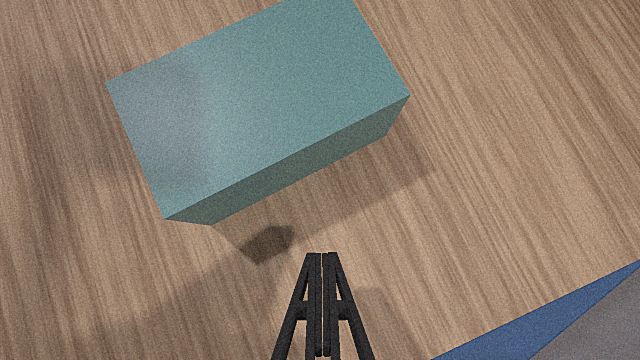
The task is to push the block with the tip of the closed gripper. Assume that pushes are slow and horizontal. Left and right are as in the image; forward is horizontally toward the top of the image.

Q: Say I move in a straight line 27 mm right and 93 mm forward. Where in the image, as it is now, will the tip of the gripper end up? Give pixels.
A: [389, 18]

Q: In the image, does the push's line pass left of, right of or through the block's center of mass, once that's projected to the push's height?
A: Right of it

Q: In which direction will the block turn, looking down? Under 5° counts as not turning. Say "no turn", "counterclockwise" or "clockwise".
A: counterclockwise
